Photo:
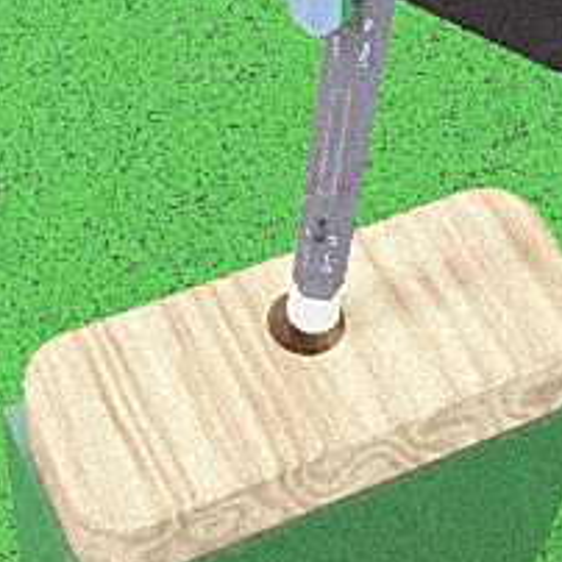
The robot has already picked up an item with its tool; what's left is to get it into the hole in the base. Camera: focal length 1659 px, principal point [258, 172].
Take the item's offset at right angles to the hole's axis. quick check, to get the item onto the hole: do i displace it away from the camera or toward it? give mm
away from the camera, 2 mm

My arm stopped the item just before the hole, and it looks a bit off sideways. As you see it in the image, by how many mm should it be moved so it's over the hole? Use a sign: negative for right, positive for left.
+1 mm
